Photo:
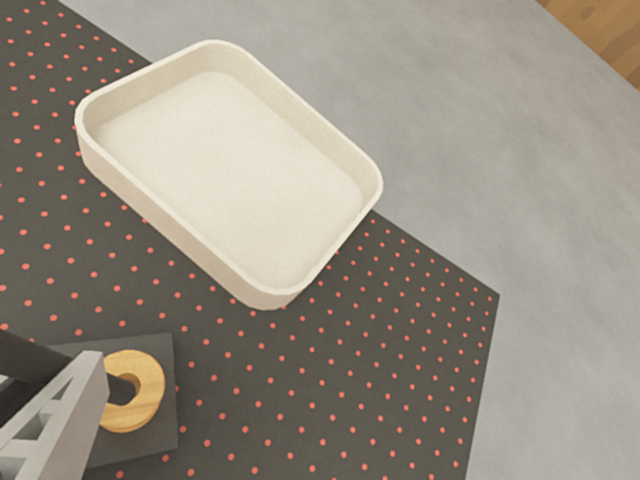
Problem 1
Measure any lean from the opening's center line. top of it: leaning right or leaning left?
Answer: left
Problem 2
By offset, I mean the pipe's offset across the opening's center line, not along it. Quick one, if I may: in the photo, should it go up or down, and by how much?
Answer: Up, 3.2 mm
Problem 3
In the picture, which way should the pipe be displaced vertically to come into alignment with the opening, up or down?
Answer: Up
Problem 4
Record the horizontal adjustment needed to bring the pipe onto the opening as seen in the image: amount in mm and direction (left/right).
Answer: 0.7 mm left
